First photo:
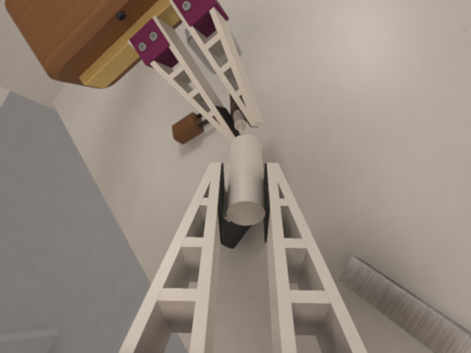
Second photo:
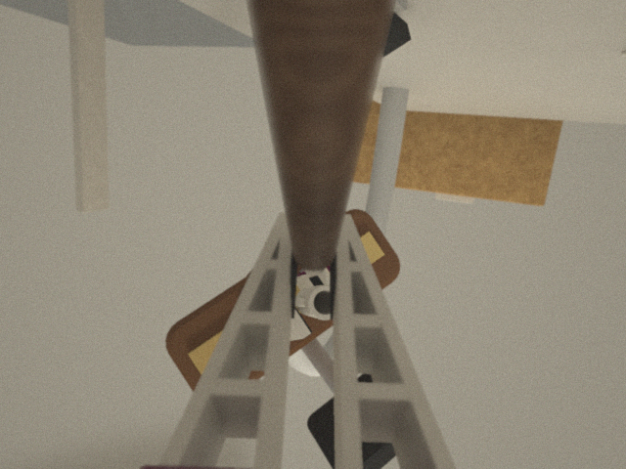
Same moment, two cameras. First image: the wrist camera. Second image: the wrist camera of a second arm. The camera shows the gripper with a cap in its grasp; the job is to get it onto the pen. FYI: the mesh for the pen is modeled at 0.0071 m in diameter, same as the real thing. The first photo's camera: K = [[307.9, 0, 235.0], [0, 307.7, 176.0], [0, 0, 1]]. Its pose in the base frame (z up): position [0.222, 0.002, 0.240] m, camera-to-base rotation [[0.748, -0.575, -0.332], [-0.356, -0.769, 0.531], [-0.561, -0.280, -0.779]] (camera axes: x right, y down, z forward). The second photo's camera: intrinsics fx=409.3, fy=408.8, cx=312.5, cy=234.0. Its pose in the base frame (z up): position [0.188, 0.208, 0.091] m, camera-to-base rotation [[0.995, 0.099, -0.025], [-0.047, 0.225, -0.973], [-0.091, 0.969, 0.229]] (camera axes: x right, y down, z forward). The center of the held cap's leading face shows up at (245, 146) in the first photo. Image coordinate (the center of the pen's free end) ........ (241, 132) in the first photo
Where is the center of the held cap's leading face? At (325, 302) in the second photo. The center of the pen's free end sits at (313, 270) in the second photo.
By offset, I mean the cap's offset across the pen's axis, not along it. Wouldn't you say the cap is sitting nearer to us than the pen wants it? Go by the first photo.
Yes

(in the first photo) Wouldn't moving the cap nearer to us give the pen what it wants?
No

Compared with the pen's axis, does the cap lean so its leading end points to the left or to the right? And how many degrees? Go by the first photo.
Right, 4.6°

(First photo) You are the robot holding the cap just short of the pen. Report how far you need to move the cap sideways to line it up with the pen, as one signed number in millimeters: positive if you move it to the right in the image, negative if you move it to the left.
-1 mm

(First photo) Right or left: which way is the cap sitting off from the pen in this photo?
right

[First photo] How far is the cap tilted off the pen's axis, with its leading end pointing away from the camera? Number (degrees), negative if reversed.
-11.5
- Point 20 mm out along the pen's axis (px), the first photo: (243, 151)
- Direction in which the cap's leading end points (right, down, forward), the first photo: [0.02, -0.69, 0.72]
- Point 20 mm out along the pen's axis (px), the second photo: (313, 282)
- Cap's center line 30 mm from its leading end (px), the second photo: (311, 301)
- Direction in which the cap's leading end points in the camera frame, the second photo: [0.17, -0.15, -0.97]
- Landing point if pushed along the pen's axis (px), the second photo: (328, 289)
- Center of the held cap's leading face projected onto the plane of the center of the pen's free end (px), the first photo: (242, 119)

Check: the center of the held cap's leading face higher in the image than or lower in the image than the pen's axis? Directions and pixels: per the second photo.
Lower
